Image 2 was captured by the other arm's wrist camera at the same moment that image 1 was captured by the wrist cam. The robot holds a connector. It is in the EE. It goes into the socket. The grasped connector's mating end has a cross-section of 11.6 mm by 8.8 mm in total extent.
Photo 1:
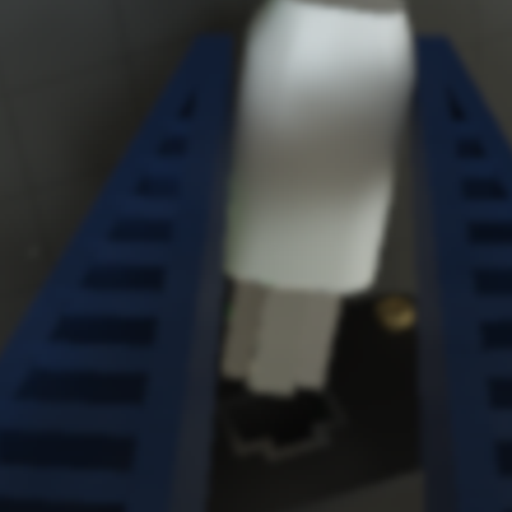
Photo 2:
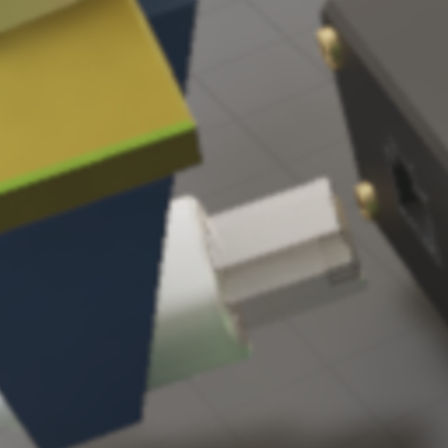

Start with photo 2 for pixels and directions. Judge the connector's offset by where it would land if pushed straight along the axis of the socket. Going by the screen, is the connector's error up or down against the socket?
The error is down on the screen.
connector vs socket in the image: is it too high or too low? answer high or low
low
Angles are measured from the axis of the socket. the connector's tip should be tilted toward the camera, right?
no
